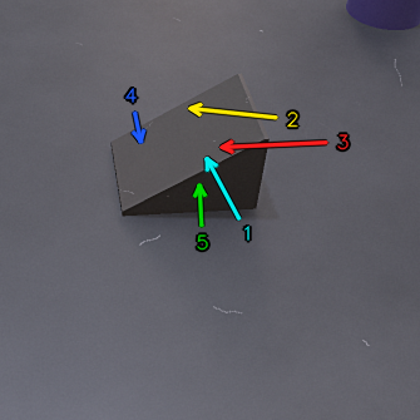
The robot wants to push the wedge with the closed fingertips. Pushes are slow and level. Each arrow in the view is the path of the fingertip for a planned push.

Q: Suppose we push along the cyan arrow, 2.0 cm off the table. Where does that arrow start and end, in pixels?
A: From (238, 218) to (207, 158)

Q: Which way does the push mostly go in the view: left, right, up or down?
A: up

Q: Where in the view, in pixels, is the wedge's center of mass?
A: (201, 152)

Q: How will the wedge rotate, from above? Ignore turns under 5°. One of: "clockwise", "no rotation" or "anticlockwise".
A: no rotation
